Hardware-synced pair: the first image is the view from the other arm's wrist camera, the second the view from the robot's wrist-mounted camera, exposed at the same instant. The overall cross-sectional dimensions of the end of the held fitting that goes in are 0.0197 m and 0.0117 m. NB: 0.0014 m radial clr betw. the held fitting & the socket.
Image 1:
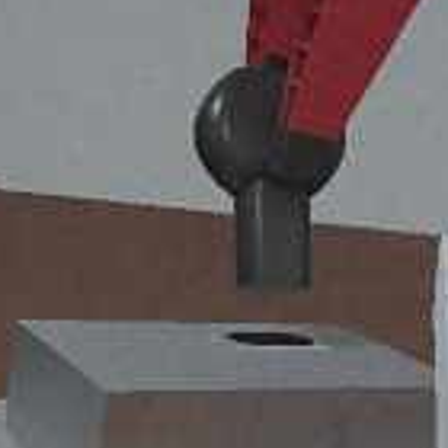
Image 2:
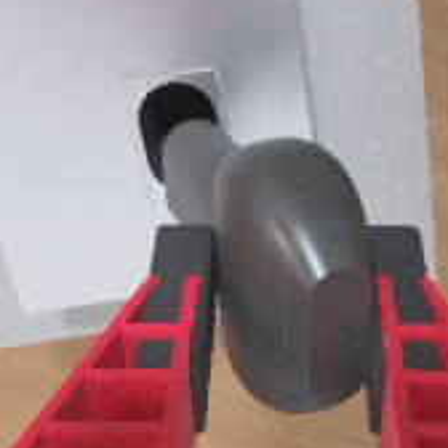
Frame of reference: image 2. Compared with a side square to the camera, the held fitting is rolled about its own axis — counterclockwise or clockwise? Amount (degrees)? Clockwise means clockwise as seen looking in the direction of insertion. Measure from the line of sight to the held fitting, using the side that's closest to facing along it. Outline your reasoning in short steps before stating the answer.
Across its leading end, its midline runs from [164, 176] to [225, 165]
Square to the camera, that would run from [170, 191] to [219, 149]
So it's rolled about 34° clockwise
Answer: clockwise, 34°
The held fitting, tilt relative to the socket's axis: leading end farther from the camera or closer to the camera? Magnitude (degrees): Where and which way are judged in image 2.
farther, 4°
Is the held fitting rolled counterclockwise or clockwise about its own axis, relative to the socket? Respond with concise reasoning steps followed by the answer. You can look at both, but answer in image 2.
Across its leading end, its midline runs from [164, 176] to [225, 165]
Matched to the socket, that would run from [164, 180] to [224, 161]
So it's rolled about 8° clockwise
Answer: clockwise
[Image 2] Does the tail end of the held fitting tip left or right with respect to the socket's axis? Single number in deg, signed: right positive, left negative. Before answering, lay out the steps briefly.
Leading end at [194, 170]
50 mm back along its center line: [320, 315]
If it were straight, that would be at [188, 342]
The difference has a component of 130.9 px right
At about 7.69 px/mm, that's 130.9 / 7.69 = 17.0 mm
Its tail end leans asin(17.0 / 50) = 20° that way, so its leading end points left
Answer: 20
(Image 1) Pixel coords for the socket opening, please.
[270, 339]
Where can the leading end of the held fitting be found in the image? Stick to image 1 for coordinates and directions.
[274, 287]
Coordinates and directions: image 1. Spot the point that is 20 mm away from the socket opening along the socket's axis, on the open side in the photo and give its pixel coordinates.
[280, 259]
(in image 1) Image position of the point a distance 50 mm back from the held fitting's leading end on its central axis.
[269, 96]
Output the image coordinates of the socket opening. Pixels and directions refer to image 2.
[182, 139]
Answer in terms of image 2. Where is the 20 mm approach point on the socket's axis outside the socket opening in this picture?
[178, 189]
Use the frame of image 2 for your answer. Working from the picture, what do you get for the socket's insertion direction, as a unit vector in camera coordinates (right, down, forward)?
[-0.07, -0.53, 0.85]
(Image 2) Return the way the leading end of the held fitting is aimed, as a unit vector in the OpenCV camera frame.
[-0.41, -0.46, 0.79]
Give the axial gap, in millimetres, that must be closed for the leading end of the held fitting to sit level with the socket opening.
12.5 mm
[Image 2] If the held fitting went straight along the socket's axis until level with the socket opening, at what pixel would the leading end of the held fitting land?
[196, 140]
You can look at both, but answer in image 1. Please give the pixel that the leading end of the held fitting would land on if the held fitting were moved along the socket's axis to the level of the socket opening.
[268, 336]
